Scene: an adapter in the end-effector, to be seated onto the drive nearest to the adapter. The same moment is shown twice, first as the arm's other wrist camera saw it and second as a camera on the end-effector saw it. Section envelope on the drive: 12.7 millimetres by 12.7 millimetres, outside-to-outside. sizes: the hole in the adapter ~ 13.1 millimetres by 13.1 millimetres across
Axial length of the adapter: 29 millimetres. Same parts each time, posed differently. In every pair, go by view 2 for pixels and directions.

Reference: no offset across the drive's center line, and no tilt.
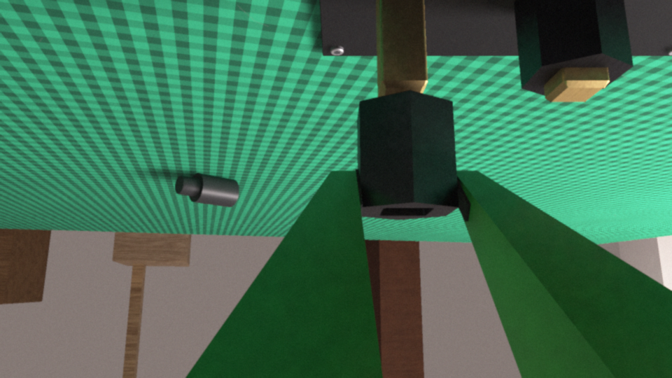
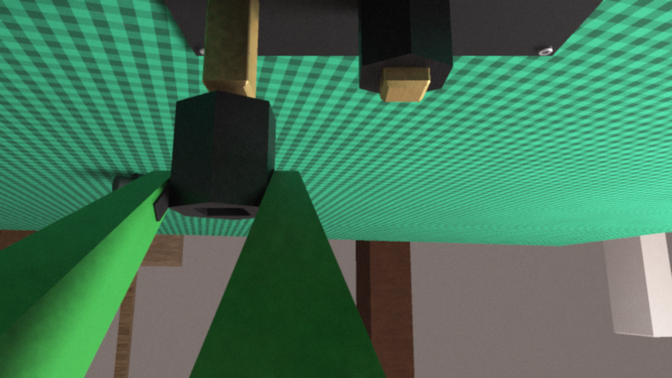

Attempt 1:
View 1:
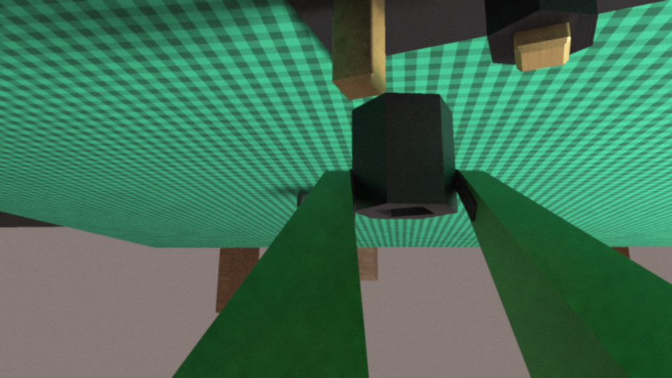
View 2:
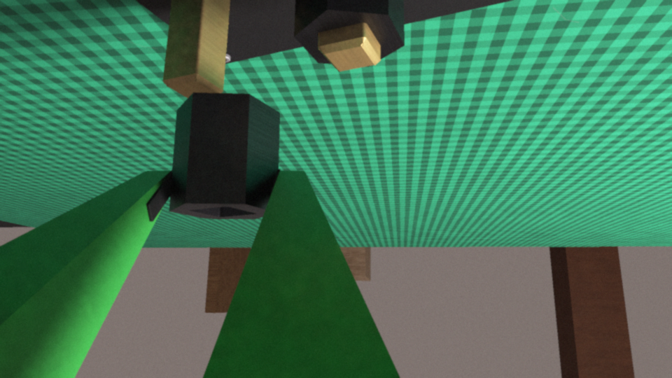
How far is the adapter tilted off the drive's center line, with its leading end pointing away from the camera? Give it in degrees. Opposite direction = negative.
-1
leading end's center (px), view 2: (228, 110)
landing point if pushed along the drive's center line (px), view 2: (230, 85)

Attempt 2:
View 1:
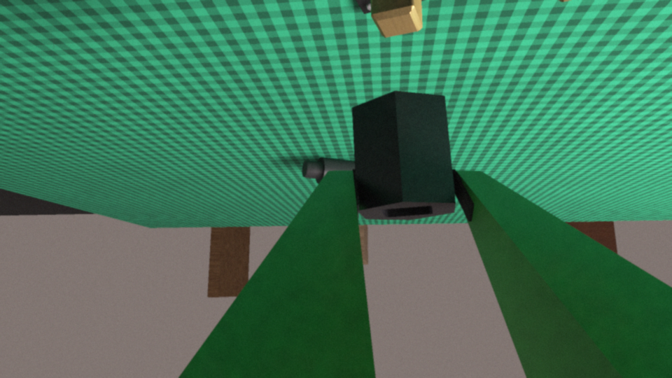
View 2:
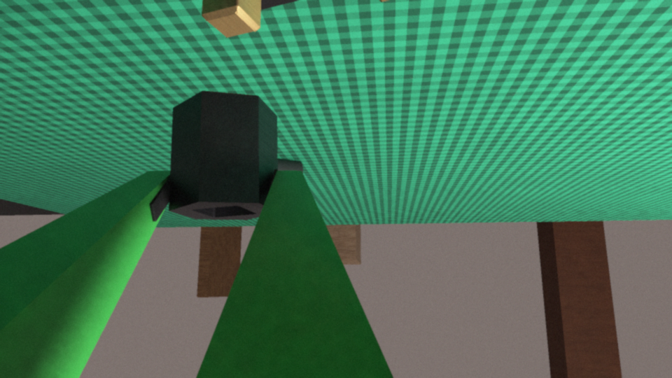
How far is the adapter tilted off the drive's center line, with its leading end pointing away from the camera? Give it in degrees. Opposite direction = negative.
1
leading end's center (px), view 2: (226, 110)
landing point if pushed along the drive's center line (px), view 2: (231, 26)

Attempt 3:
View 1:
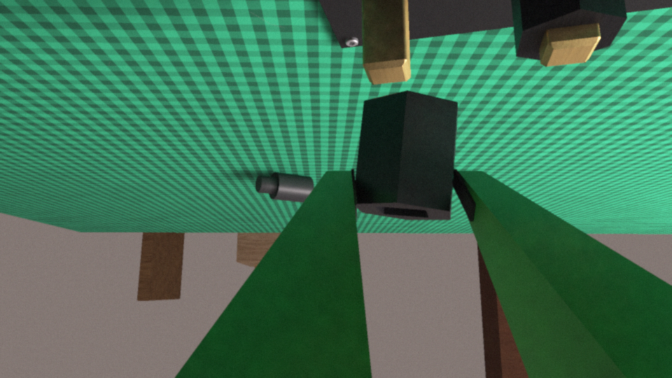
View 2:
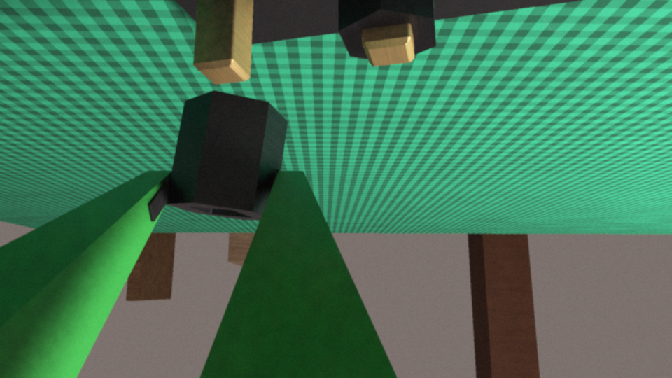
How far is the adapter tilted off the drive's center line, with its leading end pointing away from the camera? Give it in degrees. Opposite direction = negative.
-3
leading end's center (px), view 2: (237, 110)
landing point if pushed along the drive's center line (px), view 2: (239, 68)
